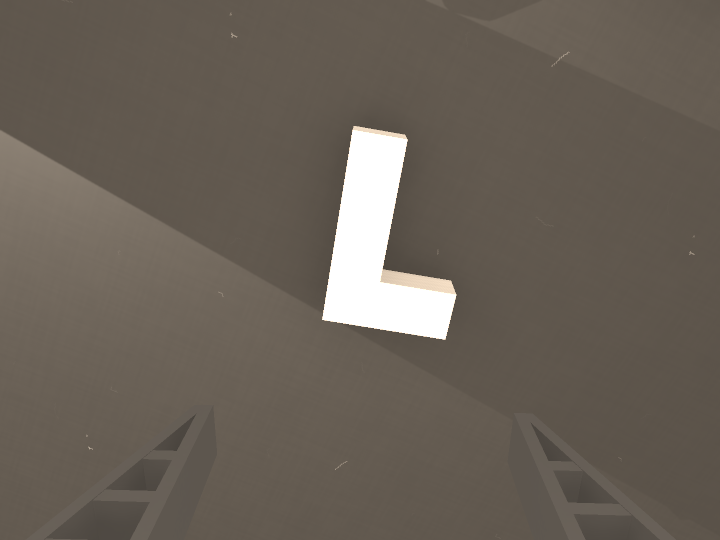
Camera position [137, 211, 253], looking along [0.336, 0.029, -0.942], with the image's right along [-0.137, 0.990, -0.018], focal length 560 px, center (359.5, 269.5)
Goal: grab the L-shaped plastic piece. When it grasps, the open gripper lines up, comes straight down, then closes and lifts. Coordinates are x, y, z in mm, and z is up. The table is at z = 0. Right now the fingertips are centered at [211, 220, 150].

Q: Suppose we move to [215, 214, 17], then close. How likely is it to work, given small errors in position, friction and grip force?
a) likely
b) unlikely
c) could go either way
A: c

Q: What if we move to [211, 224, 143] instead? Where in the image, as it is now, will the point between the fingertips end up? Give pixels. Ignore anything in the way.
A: [382, 418]

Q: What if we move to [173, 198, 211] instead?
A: [176, 465]
